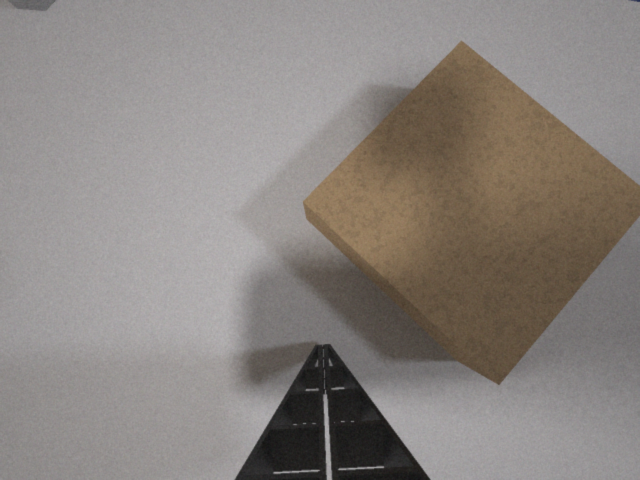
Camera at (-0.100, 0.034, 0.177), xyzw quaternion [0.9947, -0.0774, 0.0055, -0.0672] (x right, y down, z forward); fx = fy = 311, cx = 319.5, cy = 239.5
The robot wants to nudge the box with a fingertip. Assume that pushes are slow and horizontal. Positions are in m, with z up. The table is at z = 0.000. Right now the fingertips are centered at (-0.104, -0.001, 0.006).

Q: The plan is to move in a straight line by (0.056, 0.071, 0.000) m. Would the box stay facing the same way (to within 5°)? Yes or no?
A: No

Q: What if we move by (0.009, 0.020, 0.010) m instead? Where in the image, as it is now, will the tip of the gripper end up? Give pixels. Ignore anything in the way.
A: (334, 311)
